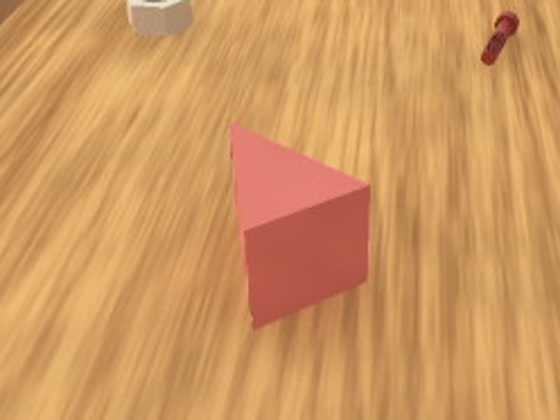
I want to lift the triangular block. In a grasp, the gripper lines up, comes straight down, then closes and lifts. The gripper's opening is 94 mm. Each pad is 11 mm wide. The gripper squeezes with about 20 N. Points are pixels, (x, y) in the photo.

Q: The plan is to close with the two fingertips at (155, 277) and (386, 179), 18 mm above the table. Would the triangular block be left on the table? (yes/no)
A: no
